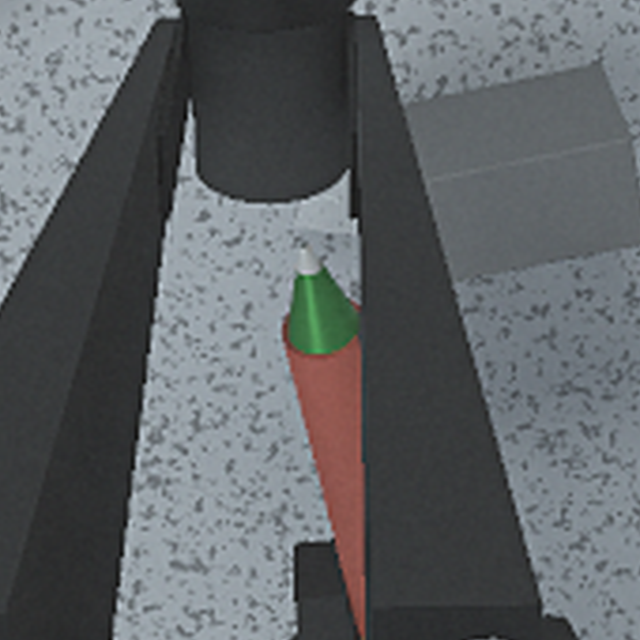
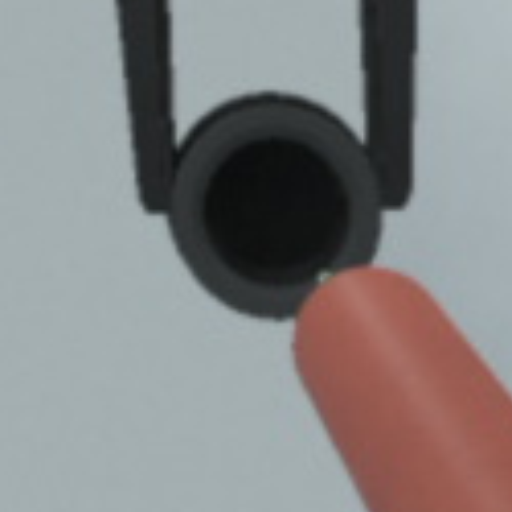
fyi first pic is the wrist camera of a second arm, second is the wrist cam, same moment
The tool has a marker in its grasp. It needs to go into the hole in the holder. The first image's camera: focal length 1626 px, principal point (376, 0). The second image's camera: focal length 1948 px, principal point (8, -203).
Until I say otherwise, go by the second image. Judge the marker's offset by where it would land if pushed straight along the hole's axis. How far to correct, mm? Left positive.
3.8 mm
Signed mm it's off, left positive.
-3.8 mm
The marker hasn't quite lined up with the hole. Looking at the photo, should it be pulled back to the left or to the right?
It should be pulled back to the left.
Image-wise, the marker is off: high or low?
Low
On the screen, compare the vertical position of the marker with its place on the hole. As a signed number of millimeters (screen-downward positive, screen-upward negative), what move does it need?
-4.6 mm
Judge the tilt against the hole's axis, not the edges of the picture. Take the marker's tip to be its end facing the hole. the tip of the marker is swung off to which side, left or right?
left
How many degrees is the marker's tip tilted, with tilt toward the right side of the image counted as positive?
-8.6°
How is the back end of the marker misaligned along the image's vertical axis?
Tilted down
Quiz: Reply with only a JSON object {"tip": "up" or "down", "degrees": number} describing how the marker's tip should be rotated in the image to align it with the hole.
{"tip": "down", "degrees": 12.7}
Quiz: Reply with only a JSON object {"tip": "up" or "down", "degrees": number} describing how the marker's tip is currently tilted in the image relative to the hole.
{"tip": "up", "degrees": 12.7}
